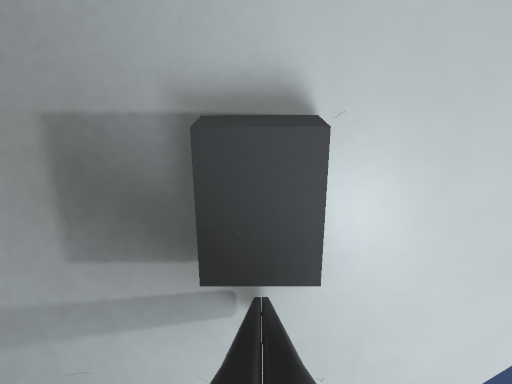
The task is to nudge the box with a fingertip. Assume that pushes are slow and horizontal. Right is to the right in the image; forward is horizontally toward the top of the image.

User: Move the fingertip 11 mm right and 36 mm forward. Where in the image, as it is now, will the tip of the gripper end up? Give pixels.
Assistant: (286, 240)

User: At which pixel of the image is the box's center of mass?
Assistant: (259, 199)

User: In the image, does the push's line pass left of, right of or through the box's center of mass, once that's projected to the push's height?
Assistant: Right of it

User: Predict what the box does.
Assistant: It slides, and turns counterclockwise by about 10° (seen from above).

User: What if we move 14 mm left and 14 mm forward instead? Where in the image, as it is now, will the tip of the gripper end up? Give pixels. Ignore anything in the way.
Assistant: (230, 282)

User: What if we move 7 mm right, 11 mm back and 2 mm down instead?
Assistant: (275, 324)

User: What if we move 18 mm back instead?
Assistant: (261, 339)
